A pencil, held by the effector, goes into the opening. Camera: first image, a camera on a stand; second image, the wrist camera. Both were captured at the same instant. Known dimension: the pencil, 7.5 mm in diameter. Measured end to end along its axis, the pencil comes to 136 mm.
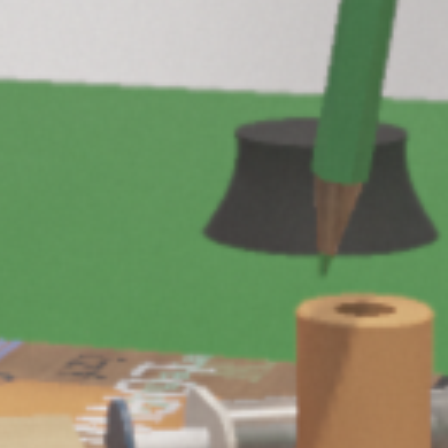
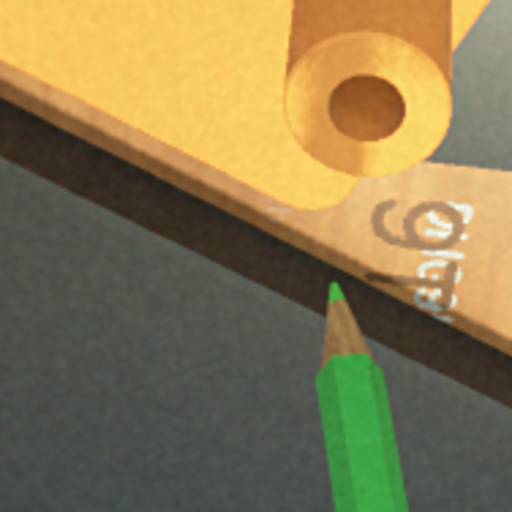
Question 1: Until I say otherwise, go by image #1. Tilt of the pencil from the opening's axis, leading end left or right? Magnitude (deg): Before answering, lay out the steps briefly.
Leading end at [322, 276]
30 mm back along its center line: [359, 56]
If it were straight, that would be at [324, 48]
The difference has a component of 34.7 px right
At about 7.81 px/mm, that's 34.7 / 7.81 = 4.4 mm
Its back end leans asin(4.4 / 30) = 8° that way, so its leading end points left
=> 8° left

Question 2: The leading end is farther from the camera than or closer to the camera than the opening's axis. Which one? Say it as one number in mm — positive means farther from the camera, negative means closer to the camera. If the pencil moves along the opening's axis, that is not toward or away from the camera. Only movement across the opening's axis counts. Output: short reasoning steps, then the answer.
Image #1: leading end at [322, 276], opening at [364, 309]
Image #2: leading end at [334, 284], opening at [366, 108]
Let g be the gap along the axis, d the offset away from image #1's camera, and s the offset to the right in image #1
s ≈ -5.6 mm
In image #1 it looks 4.1 mm out along the axis: 0.97 g + 0.23 d = 4.1
In image #2 it looks 19.5 mm out along the axis: 0.56 g - 0.81 d - 0.14 s = 19.5
Solving: g = 8.3 mm, d = -17.3 mm
=> -17.3

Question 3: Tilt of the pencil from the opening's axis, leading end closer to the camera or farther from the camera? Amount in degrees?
6° farther
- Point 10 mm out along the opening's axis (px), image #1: [365, 237]
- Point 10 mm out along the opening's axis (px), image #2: [363, 164]
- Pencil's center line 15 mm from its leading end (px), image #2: [350, 382]
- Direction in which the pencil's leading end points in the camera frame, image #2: [-0.16, -0.82, 0.55]
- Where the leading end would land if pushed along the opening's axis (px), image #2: [337, 239]
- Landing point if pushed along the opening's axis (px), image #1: [321, 338]

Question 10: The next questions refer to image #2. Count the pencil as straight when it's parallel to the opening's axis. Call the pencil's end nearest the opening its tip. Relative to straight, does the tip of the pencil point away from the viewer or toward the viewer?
toward

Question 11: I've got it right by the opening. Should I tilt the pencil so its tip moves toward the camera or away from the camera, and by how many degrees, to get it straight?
Tip away from the camera, 5°
